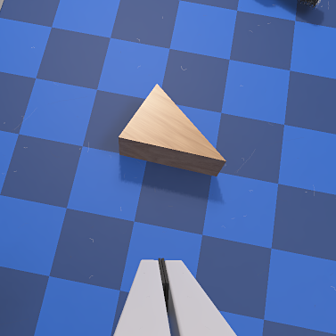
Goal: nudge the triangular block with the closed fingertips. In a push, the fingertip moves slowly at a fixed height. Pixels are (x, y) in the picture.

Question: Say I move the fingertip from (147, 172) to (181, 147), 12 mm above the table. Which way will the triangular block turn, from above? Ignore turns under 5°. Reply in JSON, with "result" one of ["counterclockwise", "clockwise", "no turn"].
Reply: {"result": "counterclockwise"}
